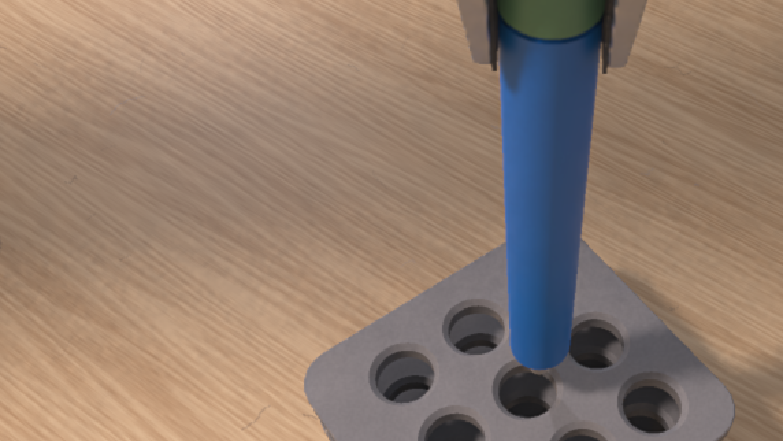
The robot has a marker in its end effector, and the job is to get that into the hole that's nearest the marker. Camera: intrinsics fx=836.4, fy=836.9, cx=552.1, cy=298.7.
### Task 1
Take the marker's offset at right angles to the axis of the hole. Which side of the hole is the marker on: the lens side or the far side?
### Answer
the far side
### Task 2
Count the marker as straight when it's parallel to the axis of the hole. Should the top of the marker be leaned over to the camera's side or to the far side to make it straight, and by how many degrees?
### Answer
To the far side, 3 degrees.
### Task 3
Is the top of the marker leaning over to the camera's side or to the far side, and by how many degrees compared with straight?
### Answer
To the camera's side, 3 degrees.
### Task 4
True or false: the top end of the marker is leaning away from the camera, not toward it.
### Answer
False
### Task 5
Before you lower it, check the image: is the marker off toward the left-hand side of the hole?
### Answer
No
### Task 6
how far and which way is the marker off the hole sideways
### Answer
3 mm right
